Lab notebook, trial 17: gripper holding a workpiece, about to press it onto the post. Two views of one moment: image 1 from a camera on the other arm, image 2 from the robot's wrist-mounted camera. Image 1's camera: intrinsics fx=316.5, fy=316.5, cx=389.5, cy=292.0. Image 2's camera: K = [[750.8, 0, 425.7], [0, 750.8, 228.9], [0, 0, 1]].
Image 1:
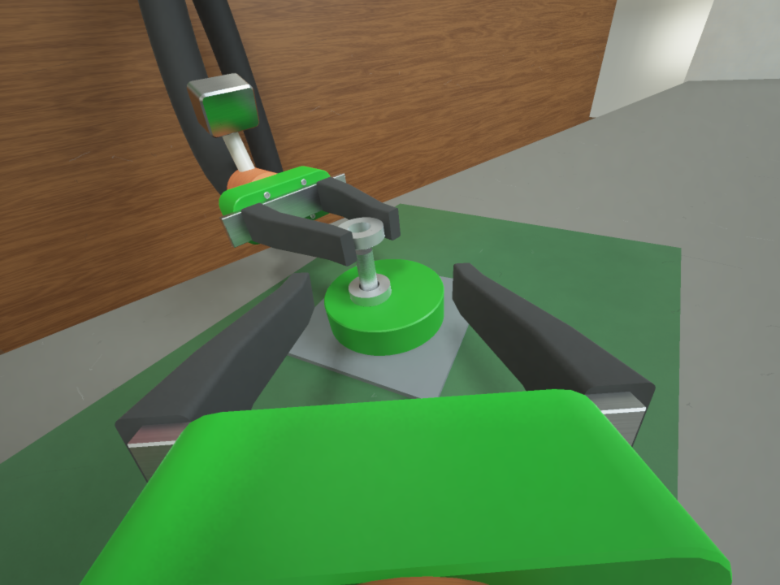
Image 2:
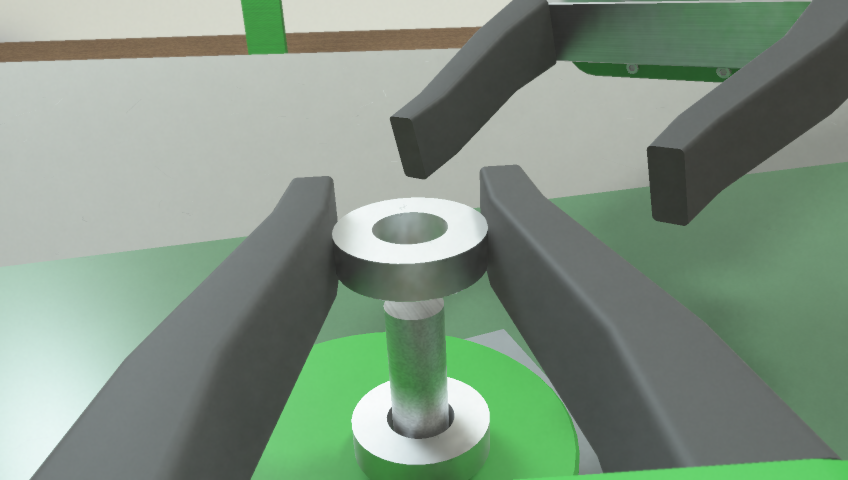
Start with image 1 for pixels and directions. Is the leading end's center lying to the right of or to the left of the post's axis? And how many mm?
0 mm

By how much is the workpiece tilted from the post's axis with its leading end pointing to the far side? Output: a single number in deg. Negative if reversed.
0.1

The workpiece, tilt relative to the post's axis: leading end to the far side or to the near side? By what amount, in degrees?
Far side, 0.1°
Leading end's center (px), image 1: (361, 238)
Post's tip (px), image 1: (363, 250)
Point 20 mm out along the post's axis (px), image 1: (358, 223)
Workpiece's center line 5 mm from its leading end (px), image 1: (360, 232)
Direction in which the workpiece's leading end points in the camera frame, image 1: [0.11, 0.80, 0.60]
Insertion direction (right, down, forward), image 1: [0.11, 0.80, 0.59]
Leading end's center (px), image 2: (412, 264)
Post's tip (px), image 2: (413, 304)
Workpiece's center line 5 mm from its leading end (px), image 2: (410, 242)
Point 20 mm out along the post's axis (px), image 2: (408, 218)
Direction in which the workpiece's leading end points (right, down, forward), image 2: [0.04, 0.91, 0.42]
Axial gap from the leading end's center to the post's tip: 9 mm
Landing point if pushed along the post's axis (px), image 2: (414, 302)
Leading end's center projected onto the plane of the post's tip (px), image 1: (363, 250)

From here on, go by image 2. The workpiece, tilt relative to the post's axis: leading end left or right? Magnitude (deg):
Left, 0.2°

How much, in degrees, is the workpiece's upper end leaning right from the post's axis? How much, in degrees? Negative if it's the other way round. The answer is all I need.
0.2
